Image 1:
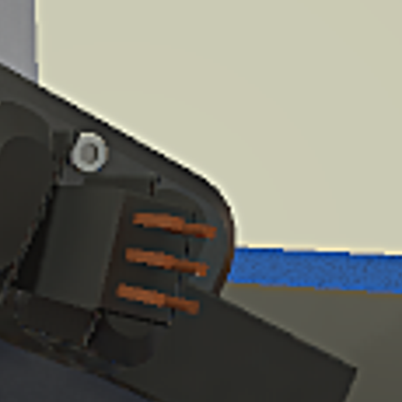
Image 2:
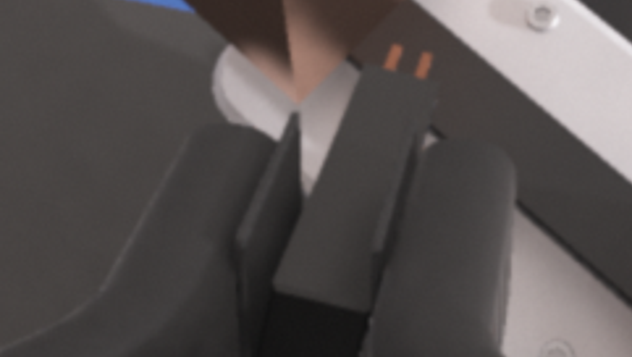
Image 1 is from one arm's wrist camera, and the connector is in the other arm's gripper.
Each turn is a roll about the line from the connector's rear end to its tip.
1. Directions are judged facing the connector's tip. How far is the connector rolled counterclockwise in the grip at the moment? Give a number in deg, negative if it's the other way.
12

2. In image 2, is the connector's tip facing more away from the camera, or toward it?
away

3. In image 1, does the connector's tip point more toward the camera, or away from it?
toward

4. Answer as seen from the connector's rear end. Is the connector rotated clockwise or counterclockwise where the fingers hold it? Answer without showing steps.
clockwise
